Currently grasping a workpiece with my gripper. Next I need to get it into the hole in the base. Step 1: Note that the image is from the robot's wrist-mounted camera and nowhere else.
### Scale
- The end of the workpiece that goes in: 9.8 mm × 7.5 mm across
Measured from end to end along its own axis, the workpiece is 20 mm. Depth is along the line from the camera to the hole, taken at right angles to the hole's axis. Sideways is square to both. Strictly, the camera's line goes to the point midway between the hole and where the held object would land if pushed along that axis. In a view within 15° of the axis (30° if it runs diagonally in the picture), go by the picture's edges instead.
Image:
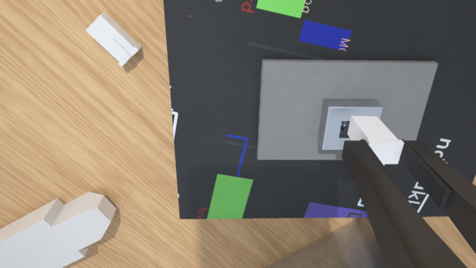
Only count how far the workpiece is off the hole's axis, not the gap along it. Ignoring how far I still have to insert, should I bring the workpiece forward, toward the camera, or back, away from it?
I should bring it back.
